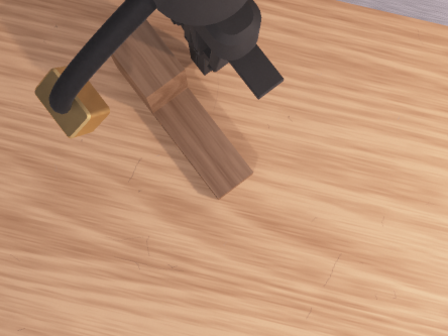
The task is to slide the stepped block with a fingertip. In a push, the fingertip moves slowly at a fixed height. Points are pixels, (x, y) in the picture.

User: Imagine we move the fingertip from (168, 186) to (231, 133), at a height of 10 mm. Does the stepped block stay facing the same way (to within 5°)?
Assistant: No
